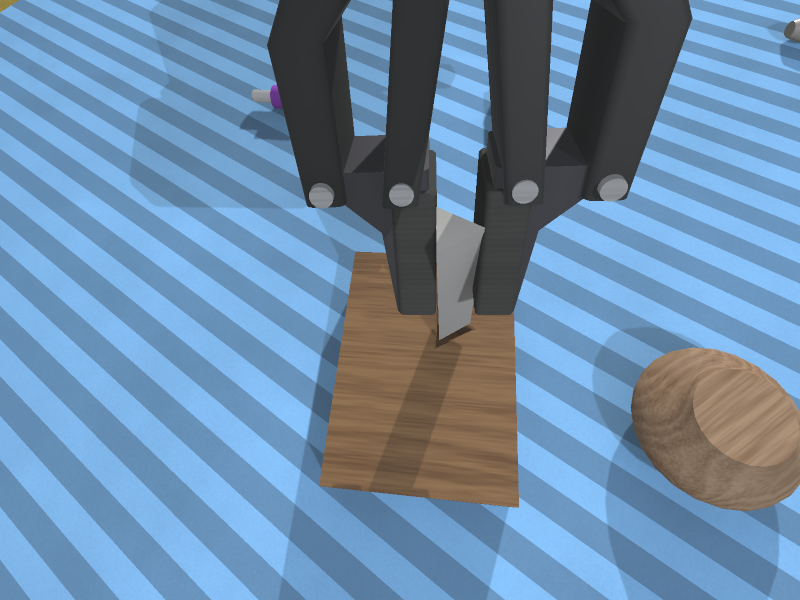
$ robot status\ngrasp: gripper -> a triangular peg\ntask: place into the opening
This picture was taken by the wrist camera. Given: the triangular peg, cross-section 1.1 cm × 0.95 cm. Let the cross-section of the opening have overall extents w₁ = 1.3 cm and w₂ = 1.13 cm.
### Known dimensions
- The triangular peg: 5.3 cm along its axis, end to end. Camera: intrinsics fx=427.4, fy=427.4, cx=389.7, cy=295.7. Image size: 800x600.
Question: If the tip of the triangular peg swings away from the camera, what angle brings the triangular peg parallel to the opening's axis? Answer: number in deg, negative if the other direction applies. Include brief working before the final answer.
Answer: Tip at (449, 323)
50 mm back along its center line: (452, 236)
If it were straight, that would be at (459, 232)
The difference has a component of 4.4 px closer to the camera
At about 4.13 px/mm, that's 4.4 / 4.13 = 1.1 mm
Its rear end leans asin(1.1 / 50) = 1° that way, so its tip points farther from the camera
So: -1
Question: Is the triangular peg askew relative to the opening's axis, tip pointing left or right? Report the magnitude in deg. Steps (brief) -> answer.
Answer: Tip at (449, 323)
50 mm back along its center line: (452, 236)
If it were straight, that would be at (459, 232)
The difference has a component of 6.7 px left
At about 4.95 px/mm, that's 6.7 / 4.95 = 1.4 mm
Its rear end leans asin(1.4 / 50) = 2° that way, so its tip points right
So: Right, 2°
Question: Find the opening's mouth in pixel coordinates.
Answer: (448, 327)
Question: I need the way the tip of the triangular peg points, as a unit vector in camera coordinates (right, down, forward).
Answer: [0.11, 0.41, 0.90]
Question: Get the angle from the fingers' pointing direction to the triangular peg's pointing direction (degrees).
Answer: 22°
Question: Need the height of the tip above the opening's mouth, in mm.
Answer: 2.9 mm
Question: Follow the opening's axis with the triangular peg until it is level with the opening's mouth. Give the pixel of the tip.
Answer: (449, 326)
